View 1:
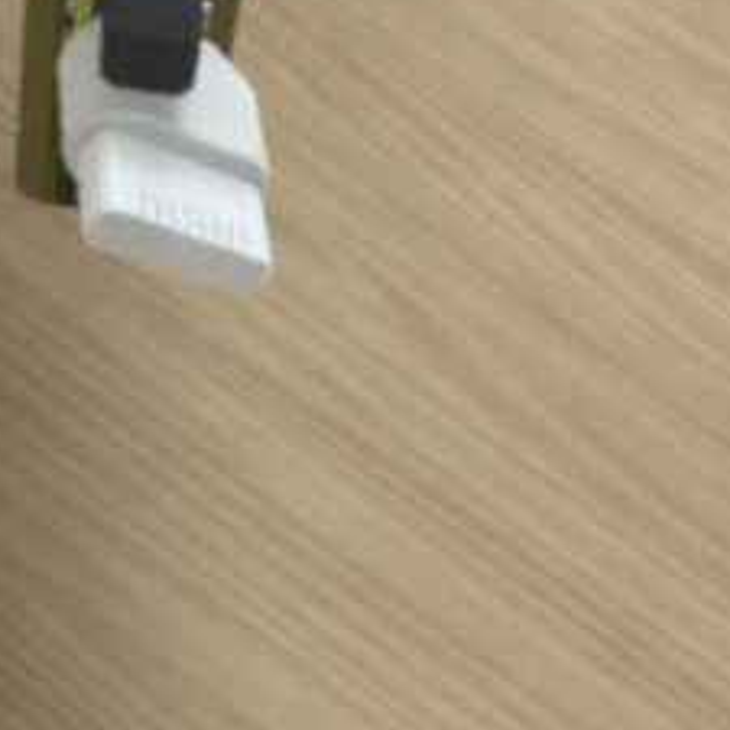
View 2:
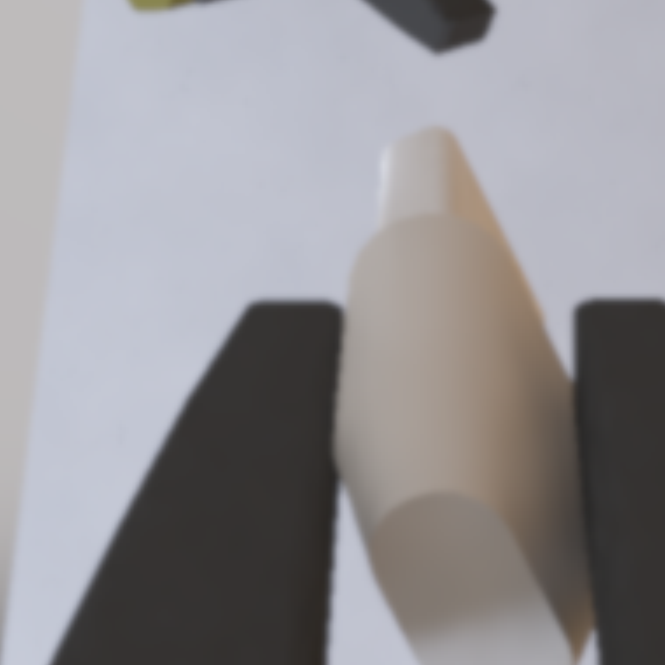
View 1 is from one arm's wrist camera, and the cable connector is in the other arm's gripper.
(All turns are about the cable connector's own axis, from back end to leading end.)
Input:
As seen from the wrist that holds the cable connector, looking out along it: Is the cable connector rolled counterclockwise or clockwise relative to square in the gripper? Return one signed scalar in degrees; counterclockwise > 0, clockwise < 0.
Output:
+24
